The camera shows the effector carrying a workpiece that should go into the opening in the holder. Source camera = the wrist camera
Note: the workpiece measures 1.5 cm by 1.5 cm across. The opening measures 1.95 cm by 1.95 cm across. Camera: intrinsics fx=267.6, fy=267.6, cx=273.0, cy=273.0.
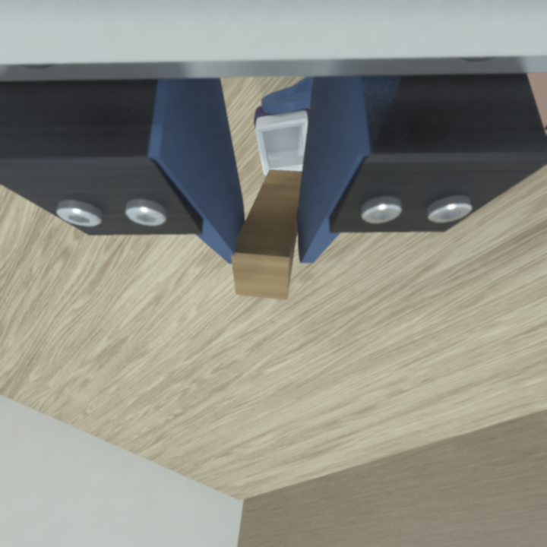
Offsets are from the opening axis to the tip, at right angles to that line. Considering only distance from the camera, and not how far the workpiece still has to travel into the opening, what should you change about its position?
Move it closer to the camera

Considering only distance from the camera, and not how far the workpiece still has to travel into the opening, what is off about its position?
It is too far from the camera

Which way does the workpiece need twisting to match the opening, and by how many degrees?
Counterclockwise, 9°

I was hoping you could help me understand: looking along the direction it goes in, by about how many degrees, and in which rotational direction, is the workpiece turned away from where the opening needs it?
9° clockwise

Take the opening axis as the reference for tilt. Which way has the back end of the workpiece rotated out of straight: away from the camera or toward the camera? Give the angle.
Toward the camera, 10°

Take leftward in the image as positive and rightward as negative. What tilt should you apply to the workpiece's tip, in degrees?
7°

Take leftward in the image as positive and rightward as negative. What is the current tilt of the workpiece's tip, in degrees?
-7°
